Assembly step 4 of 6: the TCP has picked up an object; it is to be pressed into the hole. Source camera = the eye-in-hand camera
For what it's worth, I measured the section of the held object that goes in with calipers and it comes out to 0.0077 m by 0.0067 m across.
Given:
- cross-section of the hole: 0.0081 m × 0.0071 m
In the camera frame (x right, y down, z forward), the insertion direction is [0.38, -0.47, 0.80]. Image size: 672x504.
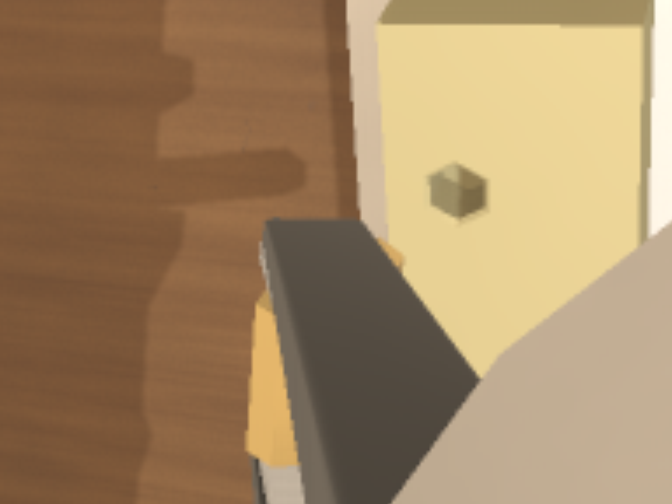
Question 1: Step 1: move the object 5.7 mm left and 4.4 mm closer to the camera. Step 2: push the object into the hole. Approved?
No. That move goes the wrong way. Tilt the object's tail end 3° right and 4° farther from the camera, pivoting on its tip. Twist it 7° counterclockwise, as seen from its tail end. Shift the object 5.7 mm right and 4.4 mm closer to the camera. Then guide it straight in.

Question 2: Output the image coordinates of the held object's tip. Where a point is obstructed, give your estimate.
[377, 262]

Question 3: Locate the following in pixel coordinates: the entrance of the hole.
[456, 194]

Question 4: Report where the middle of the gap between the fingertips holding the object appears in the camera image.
[302, 330]

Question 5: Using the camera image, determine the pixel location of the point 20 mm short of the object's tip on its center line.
[334, 334]

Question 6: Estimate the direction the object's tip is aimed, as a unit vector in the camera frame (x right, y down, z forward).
[0.41, -0.39, 0.82]

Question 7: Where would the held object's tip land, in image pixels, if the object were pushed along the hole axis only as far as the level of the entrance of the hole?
[403, 205]

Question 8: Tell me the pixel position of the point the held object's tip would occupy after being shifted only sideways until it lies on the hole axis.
[432, 252]

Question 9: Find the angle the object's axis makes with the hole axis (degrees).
5
